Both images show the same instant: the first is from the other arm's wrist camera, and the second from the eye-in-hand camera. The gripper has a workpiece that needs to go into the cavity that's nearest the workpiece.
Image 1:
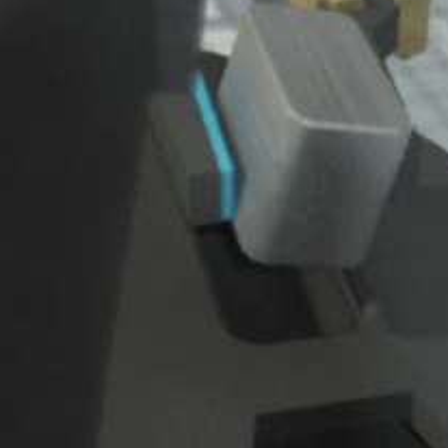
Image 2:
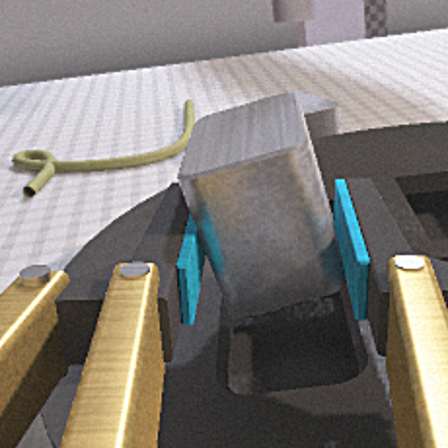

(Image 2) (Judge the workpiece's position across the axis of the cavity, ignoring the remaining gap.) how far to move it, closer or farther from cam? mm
closer, 1.6 mm
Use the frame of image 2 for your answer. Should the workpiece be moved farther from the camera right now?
No
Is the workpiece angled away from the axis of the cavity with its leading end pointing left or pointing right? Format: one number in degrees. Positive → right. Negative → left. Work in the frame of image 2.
10.3
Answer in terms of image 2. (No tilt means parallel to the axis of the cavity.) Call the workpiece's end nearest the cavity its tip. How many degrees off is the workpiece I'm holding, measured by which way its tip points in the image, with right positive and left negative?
10.3°
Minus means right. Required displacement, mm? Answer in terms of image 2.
1.1 mm
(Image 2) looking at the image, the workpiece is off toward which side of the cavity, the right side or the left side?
the right side
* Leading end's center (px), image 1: (280, 196)
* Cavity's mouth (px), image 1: (275, 251)
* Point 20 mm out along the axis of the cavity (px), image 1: (286, 170)
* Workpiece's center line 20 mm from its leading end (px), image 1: (309, 110)
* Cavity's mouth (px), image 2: (287, 323)
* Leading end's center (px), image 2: (285, 260)
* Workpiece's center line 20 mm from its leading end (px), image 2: (258, 177)
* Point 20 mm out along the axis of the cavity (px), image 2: (278, 244)
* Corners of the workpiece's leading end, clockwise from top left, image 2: (238, 235), (328, 210), (346, 291), (231, 322)
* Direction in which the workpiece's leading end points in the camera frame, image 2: [0.27, 0.87, 0.42]
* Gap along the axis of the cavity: 15.2 mm
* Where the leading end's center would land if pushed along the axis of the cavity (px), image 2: (292, 319)
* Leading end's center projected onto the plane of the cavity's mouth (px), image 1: (272, 258)
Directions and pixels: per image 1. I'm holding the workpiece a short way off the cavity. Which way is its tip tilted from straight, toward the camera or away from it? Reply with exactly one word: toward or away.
toward
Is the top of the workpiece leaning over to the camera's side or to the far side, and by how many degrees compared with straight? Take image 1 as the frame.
To the far side, 4.0 degrees.
